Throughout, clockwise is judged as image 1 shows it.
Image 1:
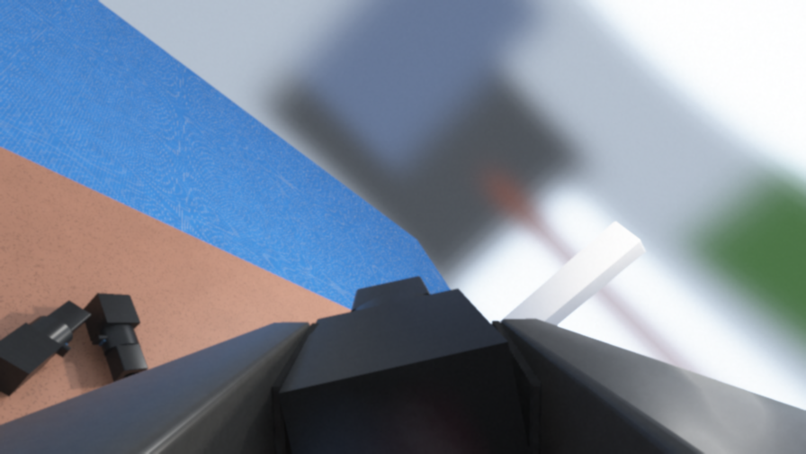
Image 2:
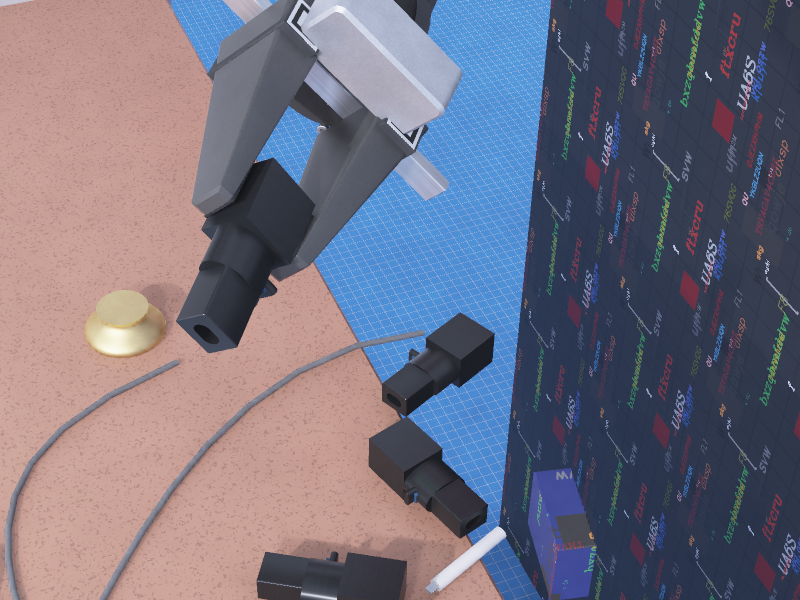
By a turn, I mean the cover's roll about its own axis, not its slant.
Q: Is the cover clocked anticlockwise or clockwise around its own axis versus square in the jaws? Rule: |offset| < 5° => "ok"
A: Anticlockwise
